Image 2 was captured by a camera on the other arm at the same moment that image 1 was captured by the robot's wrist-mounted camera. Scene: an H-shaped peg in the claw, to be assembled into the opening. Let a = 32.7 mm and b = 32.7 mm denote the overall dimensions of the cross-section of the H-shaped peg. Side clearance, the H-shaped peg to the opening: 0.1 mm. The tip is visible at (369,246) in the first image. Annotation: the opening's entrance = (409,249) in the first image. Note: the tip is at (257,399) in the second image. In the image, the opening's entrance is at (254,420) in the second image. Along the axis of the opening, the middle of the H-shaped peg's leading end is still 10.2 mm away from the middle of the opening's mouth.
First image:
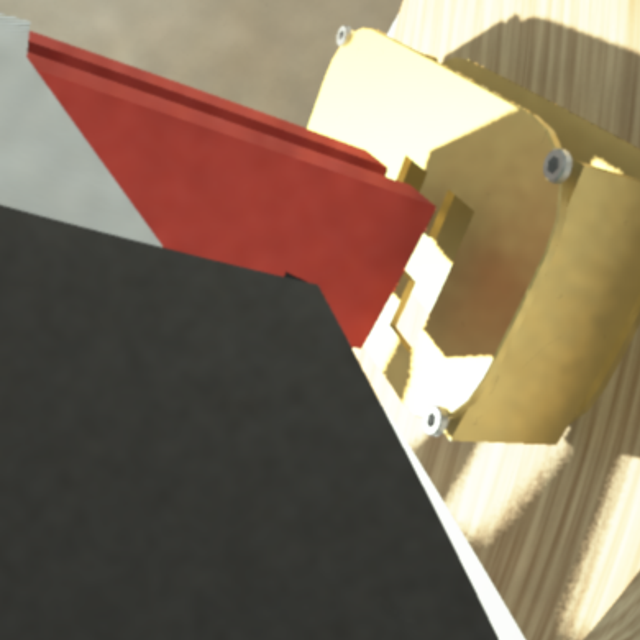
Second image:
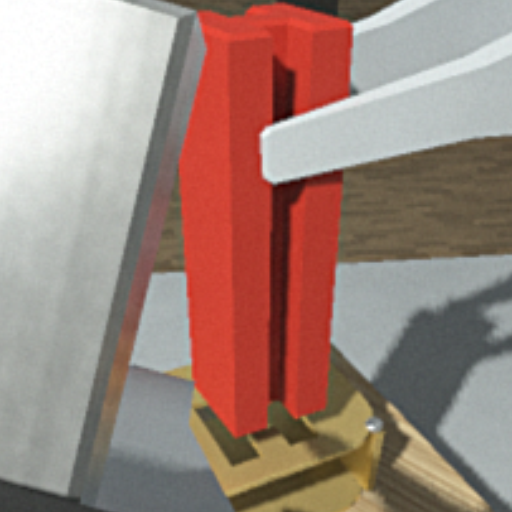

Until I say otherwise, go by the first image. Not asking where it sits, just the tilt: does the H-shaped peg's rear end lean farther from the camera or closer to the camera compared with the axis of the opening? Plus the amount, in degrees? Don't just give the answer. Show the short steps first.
Tip at (369,246)
50 mm back along its center line: (158,180)
If it were straight, that would be at (149,198)
The difference has a component of 3.8 px closer to the camera
At about 1.3 px/mm, that's 3.8 / 1.3 = 2.9 mm
Its rear end leans asin(2.9 / 50) = 3° that way, so its tip points farther from the camera
Answer: 3° closer

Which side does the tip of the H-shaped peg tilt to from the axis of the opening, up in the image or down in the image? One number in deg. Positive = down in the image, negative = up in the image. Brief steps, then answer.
Tip at (369,246)
50 mm back along its center line: (158,180)
If it were straight, that would be at (149,198)
The difference has a component of 19.2 px up in the image
At about 5.19 px/mm, that's 19.2 / 5.19 = 3.7 mm
Its rear end leans asin(3.7 / 50) = 4° that way, so its tip points down in the image
Answer: 4

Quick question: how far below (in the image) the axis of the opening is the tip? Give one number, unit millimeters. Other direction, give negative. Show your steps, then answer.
Tip at (369,246), opening at (409,249)
Gap along the axis ≈ 10.2 mm
Pushed straight in, it lands at (408,253)
Its miss has a component of 4.7 px down in the image
Scale that way ≈ 4.6 px/mm
Offset = 4.7 / 4.6 = 1.0 mm
Answer: 1.0

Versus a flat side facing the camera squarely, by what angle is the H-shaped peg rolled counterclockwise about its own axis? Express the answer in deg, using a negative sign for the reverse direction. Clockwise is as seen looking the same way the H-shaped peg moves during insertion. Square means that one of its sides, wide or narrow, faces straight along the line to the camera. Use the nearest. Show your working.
Across its tip, its midline runs from (338,306) to (400,182)
Square to the camera, that would run from (347,313) to (390,177)
So it's rolled about 17° clockwise
Answer: -17

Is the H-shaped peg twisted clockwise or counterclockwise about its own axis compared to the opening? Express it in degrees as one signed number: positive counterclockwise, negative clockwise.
1

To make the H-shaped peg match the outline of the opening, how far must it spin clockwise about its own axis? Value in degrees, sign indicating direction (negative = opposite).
1
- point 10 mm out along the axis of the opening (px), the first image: (371,241)
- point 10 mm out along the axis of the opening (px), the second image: (255,398)
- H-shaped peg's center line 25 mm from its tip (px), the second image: (257,334)
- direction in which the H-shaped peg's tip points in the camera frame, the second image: [0.02, 0.79, 0.61]
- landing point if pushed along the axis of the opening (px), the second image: (257,421)

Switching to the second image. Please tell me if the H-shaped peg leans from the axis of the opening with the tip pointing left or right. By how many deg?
1° right

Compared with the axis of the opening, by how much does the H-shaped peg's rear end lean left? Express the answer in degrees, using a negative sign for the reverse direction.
1
